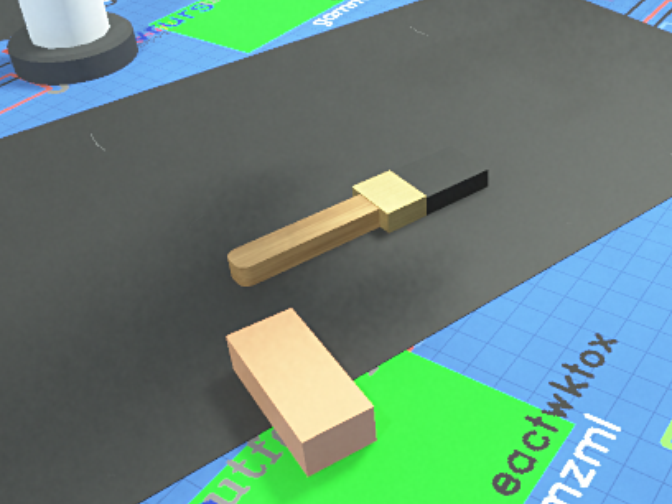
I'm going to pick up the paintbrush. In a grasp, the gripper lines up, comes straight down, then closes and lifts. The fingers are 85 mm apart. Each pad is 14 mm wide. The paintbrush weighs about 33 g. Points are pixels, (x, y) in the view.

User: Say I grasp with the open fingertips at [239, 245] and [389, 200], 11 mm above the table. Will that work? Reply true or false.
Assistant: false
